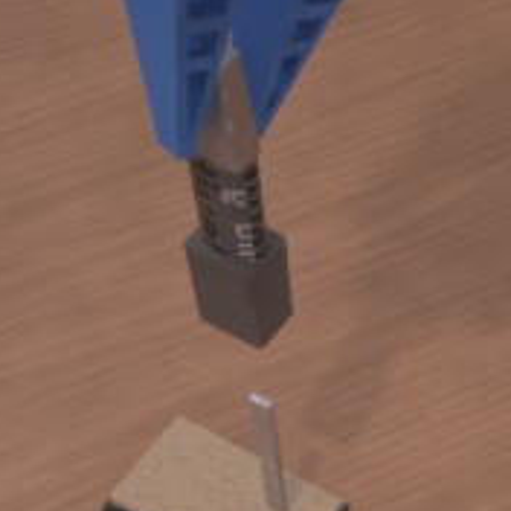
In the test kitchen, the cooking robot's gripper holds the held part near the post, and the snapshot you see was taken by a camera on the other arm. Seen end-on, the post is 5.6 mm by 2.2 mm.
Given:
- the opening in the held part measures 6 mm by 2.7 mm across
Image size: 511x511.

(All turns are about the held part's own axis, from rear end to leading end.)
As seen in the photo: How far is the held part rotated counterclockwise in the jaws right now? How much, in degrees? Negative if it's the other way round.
13
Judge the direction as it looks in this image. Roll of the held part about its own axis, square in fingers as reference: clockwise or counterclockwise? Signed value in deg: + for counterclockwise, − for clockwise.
13
